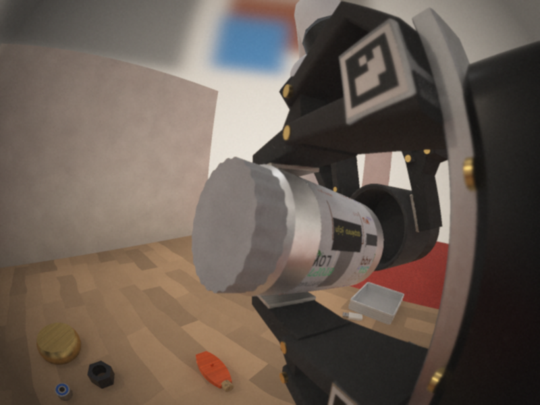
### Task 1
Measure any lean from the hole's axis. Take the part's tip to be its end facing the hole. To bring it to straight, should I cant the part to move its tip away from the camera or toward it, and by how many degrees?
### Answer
Tip toward the camera, 14°
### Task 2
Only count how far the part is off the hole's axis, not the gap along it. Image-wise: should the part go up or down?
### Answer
Up
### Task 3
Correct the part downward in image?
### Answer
No
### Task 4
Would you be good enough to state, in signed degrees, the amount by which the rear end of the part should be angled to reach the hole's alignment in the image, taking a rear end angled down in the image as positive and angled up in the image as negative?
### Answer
+7°
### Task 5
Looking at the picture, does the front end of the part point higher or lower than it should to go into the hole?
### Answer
lower
